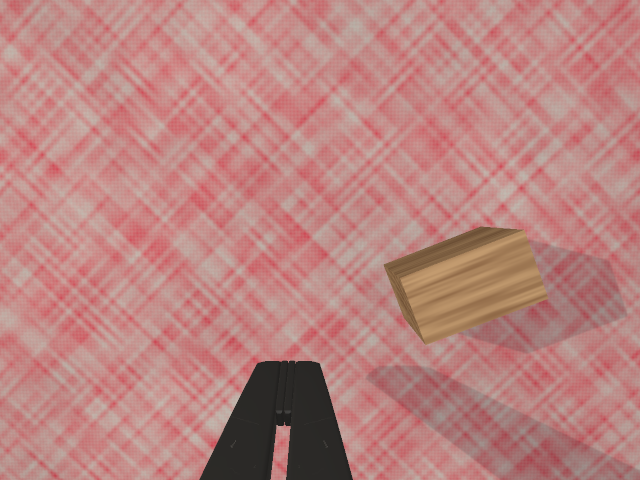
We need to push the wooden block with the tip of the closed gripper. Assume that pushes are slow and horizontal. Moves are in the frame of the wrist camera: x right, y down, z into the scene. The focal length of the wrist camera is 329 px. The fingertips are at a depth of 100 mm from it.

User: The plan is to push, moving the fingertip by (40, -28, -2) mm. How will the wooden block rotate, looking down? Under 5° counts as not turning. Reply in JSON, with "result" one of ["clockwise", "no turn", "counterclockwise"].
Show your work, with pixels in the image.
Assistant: The push goes from (289, 367) to (422, 277).
In the image, it goes mostly right.
The center of mass is at (456, 279). Projected to the push's height, it's at (467, 285).
The push's line passes above the center of mass.
Pushing right, above the center of mass, turns it clockwise.
Answer: {"result": "clockwise"}
